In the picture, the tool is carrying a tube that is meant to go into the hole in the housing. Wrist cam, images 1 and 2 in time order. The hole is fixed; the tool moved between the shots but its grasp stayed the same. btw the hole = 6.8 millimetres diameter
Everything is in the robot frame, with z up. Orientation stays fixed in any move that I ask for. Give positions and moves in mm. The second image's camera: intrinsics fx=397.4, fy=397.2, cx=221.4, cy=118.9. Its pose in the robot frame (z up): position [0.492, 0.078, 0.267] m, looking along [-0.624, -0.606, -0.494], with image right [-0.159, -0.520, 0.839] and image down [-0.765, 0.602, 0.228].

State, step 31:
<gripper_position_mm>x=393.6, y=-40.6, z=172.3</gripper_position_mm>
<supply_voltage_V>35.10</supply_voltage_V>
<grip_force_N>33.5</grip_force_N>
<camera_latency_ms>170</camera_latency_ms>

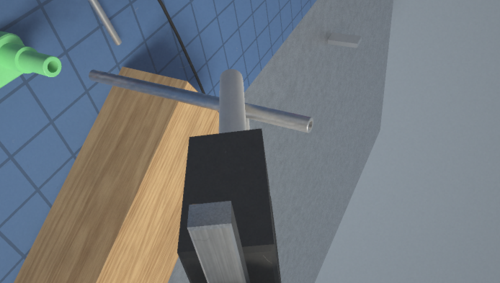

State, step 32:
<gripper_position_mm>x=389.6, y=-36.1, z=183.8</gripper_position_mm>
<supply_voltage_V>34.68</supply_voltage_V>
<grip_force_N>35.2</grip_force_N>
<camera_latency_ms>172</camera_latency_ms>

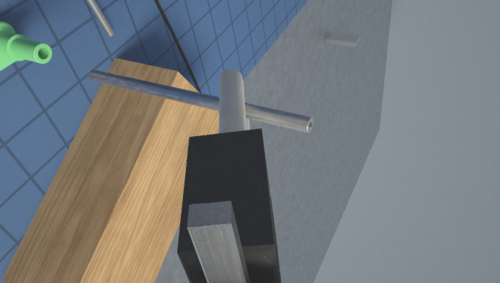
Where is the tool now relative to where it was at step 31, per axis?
x=-4.0, y=4.5, z=11.5
